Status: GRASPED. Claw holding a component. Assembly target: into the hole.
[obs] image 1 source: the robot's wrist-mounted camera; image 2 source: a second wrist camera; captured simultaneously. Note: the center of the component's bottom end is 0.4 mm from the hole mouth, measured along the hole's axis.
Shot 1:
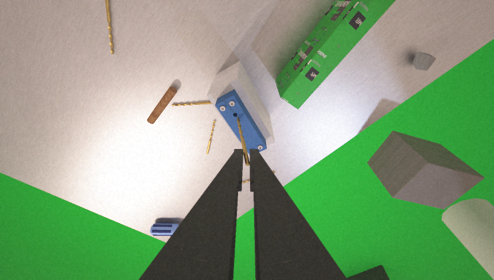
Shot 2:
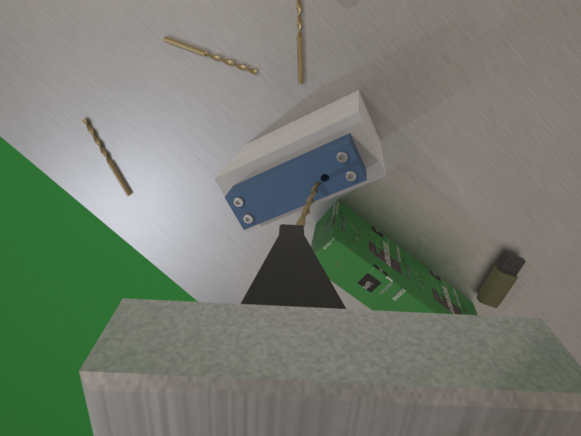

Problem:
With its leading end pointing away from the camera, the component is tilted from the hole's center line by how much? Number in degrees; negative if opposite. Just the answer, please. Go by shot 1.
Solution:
-5

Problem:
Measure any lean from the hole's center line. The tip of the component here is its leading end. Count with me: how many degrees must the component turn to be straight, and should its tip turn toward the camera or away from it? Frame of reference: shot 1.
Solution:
5 degrees, away from the camera.
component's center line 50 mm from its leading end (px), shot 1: (246, 156)
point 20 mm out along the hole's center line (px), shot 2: (321, 195)
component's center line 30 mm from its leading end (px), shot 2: (302, 220)
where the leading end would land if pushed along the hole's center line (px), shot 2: (317, 183)
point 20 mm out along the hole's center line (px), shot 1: (233, 126)
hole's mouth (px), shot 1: (235, 114)
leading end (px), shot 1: (238, 118)
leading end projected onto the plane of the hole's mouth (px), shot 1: (238, 117)
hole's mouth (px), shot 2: (325, 178)

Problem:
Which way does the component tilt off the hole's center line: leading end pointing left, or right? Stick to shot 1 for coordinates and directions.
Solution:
left

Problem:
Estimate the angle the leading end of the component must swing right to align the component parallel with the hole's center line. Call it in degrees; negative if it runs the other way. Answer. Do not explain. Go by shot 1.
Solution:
10

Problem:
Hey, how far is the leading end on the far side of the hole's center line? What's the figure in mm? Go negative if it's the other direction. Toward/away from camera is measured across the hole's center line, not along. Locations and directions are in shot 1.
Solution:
2.7

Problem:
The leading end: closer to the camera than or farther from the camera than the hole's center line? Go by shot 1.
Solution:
farther

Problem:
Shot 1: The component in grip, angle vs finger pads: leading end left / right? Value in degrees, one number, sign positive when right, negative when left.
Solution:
-9
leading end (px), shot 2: (317, 183)
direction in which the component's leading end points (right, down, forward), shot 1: [-0.15, -0.64, 0.76]

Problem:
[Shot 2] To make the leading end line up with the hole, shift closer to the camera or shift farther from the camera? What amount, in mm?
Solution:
closer, 3.0 mm

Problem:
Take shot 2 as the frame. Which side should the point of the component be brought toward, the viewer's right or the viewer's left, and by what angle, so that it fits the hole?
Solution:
The viewer's left, 5°

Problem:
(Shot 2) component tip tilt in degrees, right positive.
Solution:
5
